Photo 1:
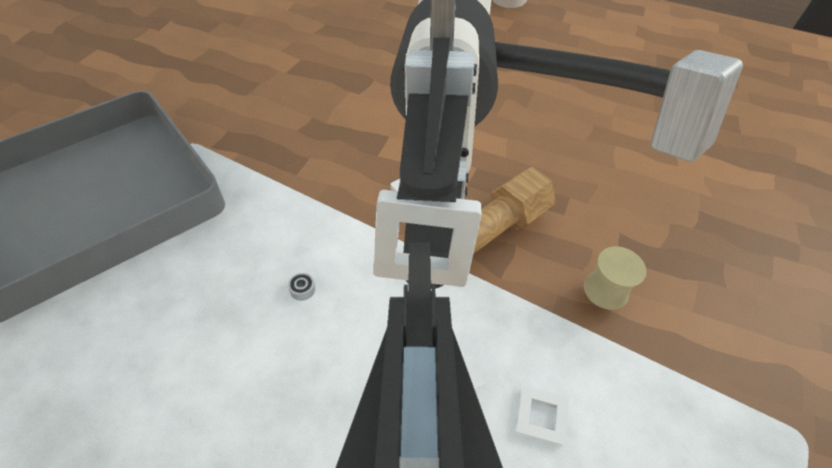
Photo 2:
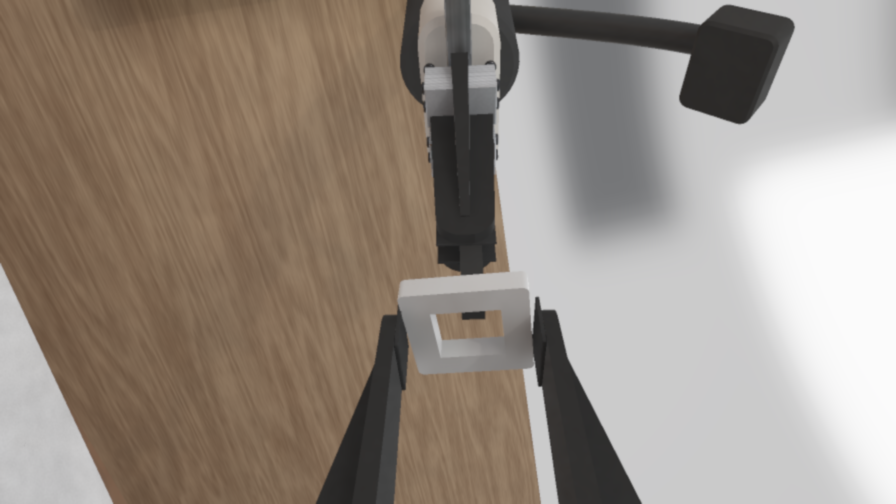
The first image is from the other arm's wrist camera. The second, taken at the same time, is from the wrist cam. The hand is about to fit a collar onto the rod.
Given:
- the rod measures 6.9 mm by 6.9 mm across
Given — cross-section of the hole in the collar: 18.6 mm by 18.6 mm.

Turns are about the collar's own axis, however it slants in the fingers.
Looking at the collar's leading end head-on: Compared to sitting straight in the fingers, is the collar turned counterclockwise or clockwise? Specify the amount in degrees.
5 deg clockwise
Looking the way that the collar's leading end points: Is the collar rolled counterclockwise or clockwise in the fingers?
Counterclockwise
